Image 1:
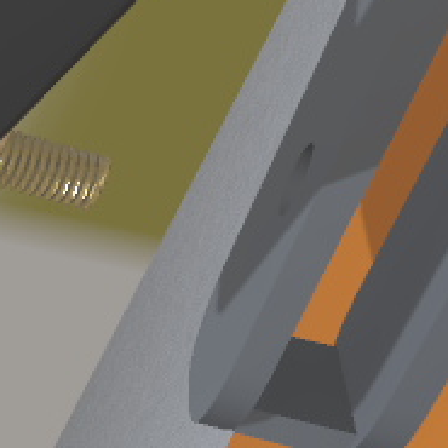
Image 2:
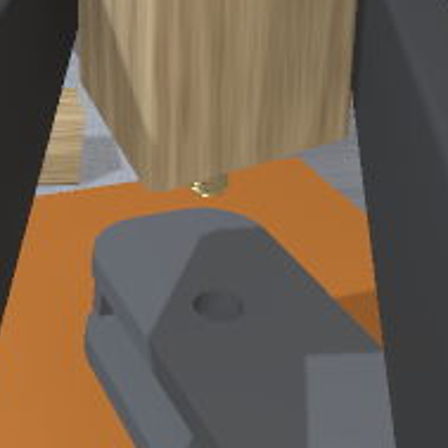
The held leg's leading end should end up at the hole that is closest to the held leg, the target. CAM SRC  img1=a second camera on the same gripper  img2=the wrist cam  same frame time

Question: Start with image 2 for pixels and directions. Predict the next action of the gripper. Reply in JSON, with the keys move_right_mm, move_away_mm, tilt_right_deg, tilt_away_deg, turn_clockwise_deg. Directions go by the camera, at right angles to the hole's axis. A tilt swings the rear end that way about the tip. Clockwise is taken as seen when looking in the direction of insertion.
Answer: {"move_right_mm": 3.5, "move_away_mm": -2.4, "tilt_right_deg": 5, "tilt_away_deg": 11, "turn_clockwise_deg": 0}
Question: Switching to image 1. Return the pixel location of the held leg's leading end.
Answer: (96, 184)
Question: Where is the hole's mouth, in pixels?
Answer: (296, 179)
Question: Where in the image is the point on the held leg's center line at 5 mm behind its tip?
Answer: (48, 170)
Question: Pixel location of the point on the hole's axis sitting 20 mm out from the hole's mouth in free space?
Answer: (80, 137)
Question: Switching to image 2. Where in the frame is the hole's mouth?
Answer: (218, 305)
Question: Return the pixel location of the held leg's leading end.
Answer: (208, 184)
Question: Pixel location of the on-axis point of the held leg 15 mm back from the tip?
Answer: (209, 93)
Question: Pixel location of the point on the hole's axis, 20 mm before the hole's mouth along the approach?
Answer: (234, 176)
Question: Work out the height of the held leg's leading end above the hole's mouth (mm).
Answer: 17.1 mm
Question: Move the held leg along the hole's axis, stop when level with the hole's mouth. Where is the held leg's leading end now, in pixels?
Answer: (195, 292)
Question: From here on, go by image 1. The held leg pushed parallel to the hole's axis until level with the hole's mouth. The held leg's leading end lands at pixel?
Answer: (279, 222)
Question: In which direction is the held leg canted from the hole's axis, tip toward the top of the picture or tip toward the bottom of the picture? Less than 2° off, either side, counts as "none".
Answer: Down
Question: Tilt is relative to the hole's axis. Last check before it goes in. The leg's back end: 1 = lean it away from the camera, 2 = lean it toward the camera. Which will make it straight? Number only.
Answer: 1
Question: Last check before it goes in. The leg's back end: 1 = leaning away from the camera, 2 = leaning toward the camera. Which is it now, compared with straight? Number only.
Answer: 2
